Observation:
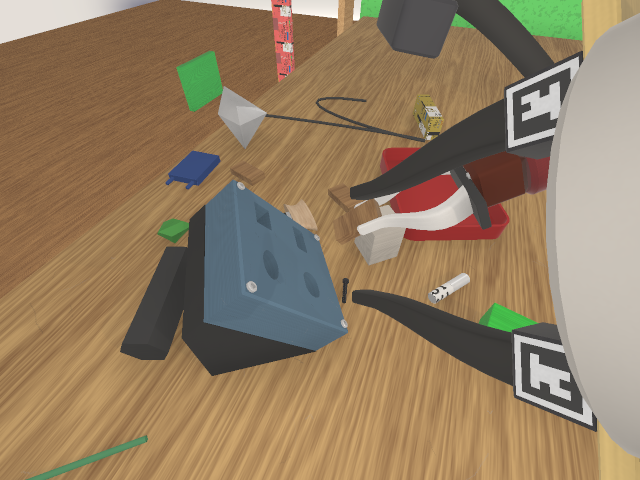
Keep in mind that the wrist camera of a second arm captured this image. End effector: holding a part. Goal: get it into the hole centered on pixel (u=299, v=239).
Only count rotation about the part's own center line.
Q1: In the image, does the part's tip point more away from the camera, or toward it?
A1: Away
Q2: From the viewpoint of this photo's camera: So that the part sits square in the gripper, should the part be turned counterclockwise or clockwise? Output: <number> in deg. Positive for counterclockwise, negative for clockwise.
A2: -8
